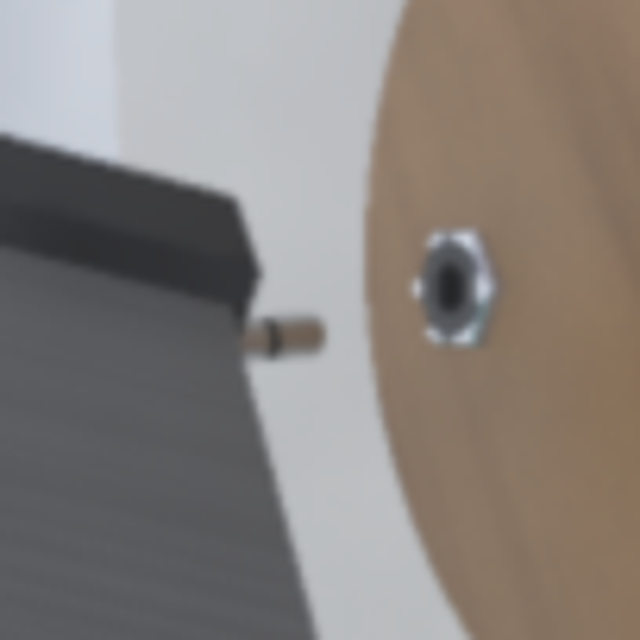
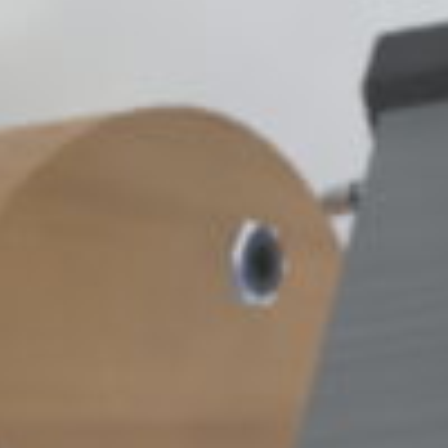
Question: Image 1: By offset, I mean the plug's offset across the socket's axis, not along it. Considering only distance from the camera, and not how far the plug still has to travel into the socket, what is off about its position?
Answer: It is too far from the camera

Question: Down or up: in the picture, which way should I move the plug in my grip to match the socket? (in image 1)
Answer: up

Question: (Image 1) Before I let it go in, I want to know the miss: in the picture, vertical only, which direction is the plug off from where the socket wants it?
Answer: Down
